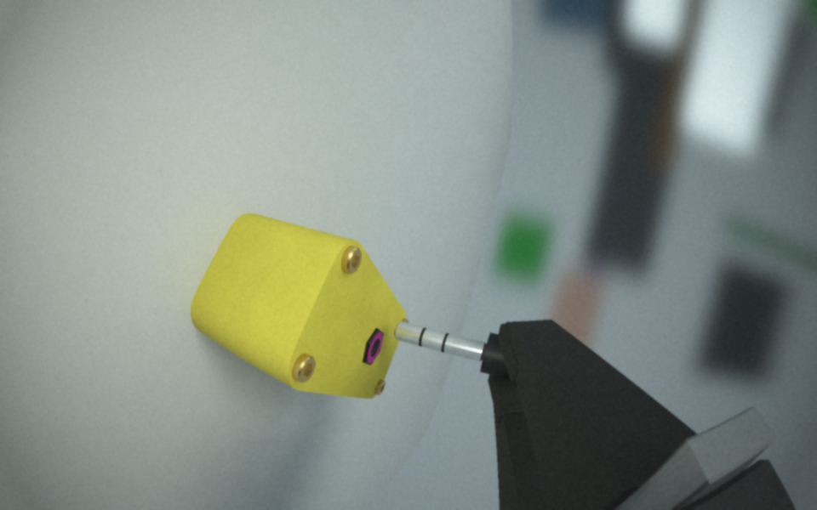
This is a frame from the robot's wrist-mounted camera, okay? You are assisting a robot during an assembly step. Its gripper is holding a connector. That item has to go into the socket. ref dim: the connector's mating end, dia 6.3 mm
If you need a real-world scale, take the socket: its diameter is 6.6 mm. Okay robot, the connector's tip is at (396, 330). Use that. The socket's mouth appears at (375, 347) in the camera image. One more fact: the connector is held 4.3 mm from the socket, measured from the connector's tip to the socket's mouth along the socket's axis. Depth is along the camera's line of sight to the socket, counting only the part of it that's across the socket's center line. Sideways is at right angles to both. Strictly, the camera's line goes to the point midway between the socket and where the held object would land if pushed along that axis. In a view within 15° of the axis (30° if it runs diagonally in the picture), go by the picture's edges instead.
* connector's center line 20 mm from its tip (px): (454, 345)
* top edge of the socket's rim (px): (378, 338)
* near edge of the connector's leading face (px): (394, 329)
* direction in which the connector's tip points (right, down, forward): [-0.92, -0.17, 0.36]
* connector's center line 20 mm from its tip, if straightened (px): (454, 348)
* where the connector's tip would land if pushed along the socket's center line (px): (384, 326)

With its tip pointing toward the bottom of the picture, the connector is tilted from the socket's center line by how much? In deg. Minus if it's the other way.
3

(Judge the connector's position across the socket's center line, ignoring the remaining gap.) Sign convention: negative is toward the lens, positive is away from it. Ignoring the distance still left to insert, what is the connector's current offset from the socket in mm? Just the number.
1.7
